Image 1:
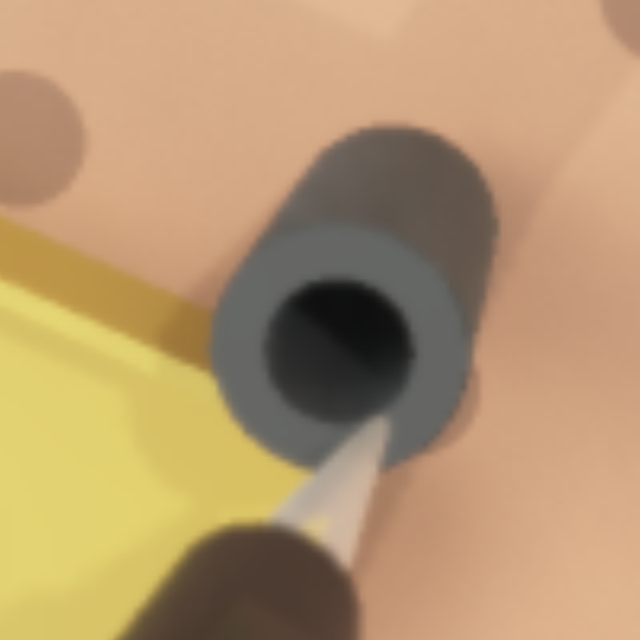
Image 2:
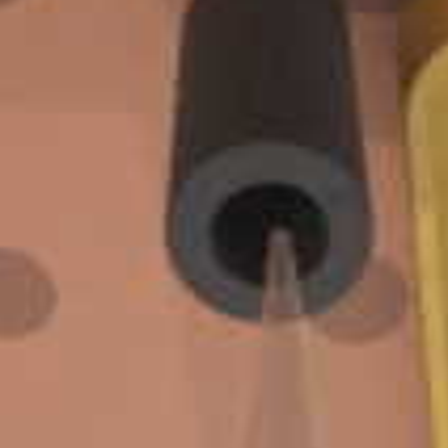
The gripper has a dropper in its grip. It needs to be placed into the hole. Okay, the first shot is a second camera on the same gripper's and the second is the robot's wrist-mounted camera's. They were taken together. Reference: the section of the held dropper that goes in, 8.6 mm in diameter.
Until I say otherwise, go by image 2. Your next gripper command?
Tilt the dropper's rear end 4° to the near side, pivoting on its tip. Move the dropper 0.006 m to the far side. Then guide it straight in.
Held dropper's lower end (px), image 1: [378, 427]
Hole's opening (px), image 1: [338, 351]
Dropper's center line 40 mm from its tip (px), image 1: [292, 568]
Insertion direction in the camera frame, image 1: [0.19, -0.21, 0.96]
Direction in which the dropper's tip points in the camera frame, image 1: [0.24, -0.18, 0.95]
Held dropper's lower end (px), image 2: [280, 234]
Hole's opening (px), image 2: [269, 236]
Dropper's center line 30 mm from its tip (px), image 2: [285, 410]
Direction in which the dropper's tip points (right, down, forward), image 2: [-0.01, -0.62, 0.79]
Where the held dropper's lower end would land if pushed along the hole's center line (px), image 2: [278, 188]
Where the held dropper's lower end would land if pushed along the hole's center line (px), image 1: [389, 395]
